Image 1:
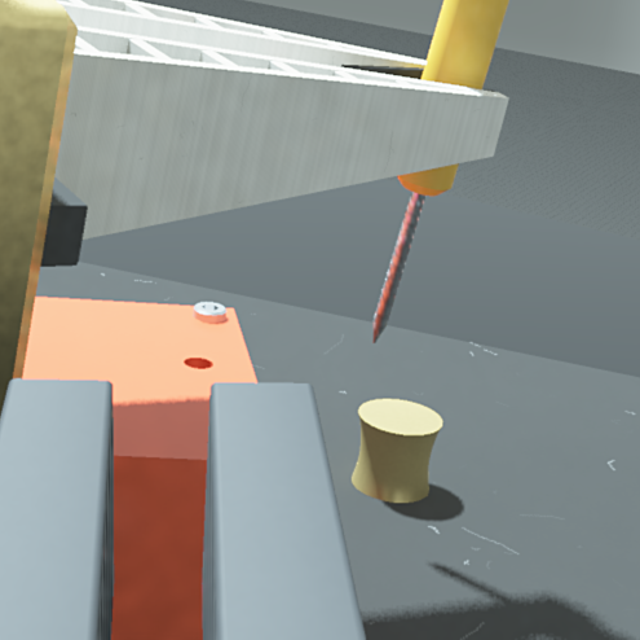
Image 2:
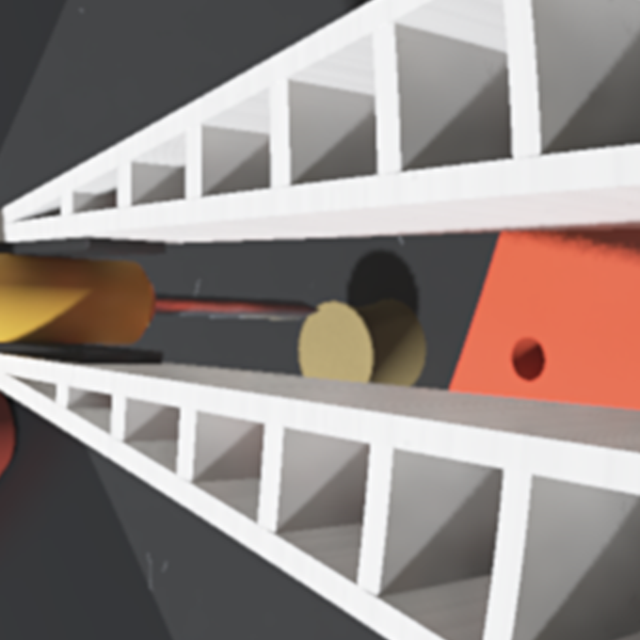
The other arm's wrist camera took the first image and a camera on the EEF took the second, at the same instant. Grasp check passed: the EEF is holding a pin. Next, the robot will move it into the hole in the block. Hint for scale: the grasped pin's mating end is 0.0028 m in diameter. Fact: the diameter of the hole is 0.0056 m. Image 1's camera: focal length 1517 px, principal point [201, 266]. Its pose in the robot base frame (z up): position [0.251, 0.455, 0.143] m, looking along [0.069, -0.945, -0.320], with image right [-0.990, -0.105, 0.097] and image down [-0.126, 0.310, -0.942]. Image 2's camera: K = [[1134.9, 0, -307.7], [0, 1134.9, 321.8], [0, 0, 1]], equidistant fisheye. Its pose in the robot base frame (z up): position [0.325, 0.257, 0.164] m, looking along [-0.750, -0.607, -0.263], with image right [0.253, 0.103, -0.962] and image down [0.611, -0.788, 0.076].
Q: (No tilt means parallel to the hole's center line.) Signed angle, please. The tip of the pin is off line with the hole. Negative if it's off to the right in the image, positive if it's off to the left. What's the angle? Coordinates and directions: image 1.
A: 8°

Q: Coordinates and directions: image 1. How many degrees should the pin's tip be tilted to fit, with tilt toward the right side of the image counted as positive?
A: 8°

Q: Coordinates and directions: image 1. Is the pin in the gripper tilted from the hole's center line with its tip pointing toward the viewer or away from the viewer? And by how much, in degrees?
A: away, 1 degree

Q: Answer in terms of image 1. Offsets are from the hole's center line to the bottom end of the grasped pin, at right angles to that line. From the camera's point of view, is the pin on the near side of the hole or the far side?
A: The far side.

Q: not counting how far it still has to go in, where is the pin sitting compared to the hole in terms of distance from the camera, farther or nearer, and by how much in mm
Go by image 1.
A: farther, 17 mm
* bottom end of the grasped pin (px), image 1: [374, 342]
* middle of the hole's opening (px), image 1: [198, 363]
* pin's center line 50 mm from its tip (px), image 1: [447, 98]
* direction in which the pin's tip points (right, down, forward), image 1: [-0.23, 0.91, 0.35]
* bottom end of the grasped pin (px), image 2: [319, 310]
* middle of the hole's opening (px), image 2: [528, 359]
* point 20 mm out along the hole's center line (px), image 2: [438, 376]
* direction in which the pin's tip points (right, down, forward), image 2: [0.98, 0.03, 0.17]
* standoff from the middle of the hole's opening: 2 mm
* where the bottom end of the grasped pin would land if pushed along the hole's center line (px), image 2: [328, 309]
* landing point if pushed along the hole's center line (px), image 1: [372, 352]
